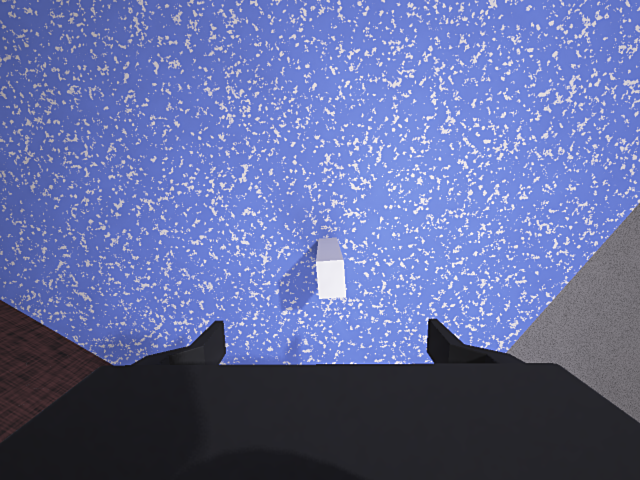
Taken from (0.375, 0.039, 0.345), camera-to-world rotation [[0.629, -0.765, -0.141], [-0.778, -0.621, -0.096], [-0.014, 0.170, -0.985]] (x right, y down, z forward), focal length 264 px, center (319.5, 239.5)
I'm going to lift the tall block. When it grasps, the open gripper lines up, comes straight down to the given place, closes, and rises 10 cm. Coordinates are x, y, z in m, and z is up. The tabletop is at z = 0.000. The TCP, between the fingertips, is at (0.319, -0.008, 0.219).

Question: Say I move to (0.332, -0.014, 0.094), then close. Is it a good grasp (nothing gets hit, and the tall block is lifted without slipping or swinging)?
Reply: Yes.

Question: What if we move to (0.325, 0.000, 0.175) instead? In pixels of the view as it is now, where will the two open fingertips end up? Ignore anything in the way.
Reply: (244, 289) and (399, 288)

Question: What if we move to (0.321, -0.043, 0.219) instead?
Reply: (281, 372) and (480, 371)
